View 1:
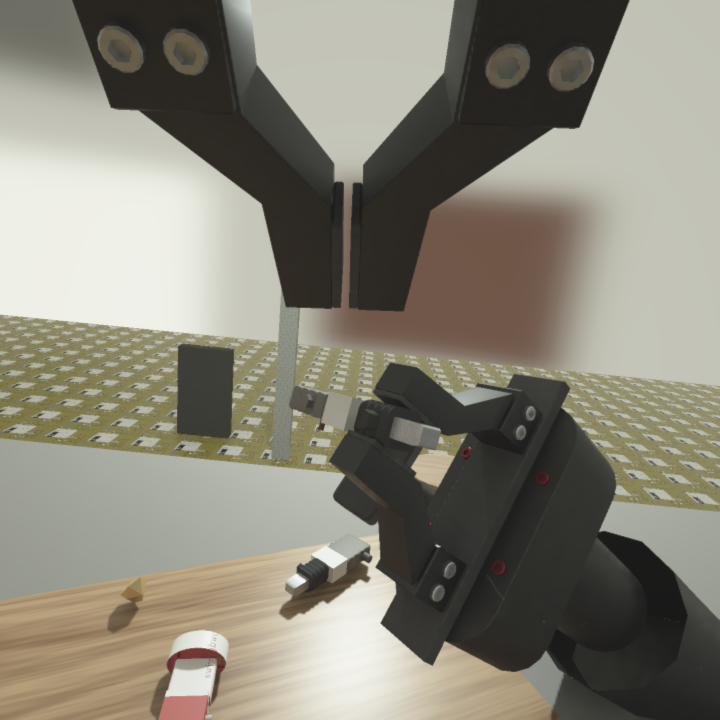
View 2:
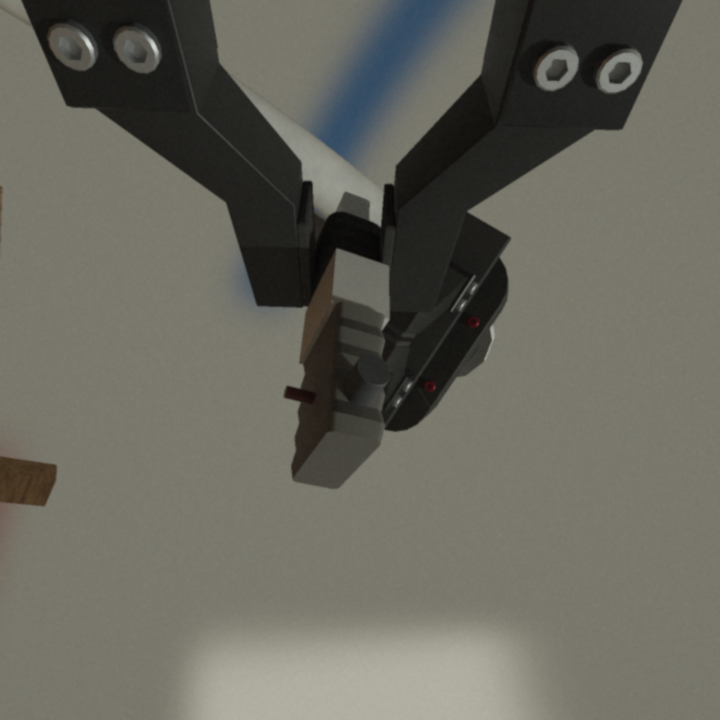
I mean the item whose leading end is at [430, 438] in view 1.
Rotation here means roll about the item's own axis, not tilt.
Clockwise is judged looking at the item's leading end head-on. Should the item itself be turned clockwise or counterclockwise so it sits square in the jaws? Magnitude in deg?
clockwise, 20 deg
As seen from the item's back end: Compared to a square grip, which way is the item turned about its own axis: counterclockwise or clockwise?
clockwise
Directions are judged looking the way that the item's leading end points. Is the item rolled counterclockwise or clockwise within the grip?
clockwise
